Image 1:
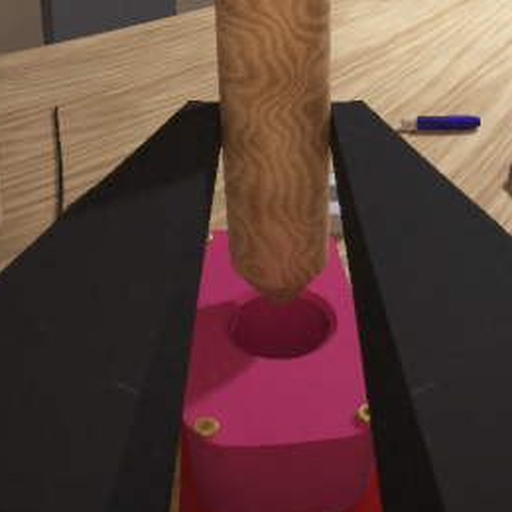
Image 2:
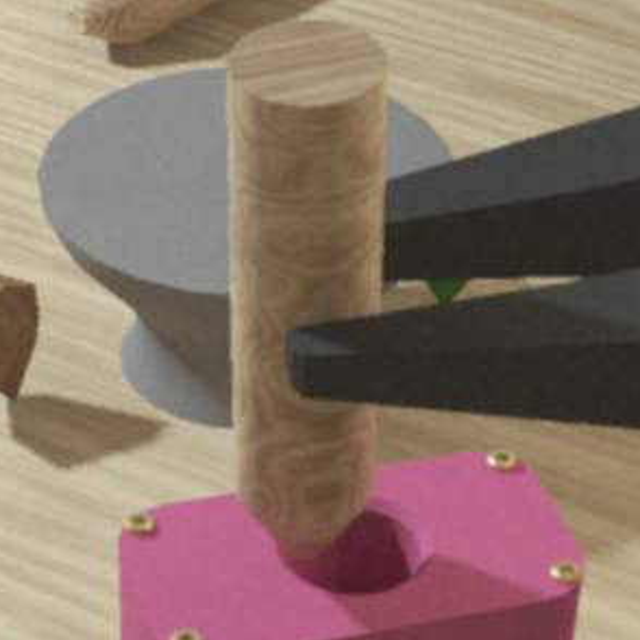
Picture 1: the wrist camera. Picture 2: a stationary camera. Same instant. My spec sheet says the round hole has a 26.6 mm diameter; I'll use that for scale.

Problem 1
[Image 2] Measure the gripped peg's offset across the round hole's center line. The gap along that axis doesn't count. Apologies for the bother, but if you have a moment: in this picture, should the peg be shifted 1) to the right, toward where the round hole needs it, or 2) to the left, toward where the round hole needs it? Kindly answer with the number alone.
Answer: 1

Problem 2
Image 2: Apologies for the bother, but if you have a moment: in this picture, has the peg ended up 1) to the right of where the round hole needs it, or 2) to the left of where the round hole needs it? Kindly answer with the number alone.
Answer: 2

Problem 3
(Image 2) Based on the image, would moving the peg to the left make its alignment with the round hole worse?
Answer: Yes

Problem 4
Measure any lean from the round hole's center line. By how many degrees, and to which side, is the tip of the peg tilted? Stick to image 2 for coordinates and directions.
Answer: 2° to the right

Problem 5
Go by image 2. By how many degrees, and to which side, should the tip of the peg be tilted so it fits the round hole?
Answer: 2° to the left

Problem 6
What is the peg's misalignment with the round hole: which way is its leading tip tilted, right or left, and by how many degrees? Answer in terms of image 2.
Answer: Right, 2 degrees

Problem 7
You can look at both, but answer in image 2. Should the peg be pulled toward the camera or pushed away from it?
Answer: pushed

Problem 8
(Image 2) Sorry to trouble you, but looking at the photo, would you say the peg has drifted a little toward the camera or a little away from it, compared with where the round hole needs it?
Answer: toward

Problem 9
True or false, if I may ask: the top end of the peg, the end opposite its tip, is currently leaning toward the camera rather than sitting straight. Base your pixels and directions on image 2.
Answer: True
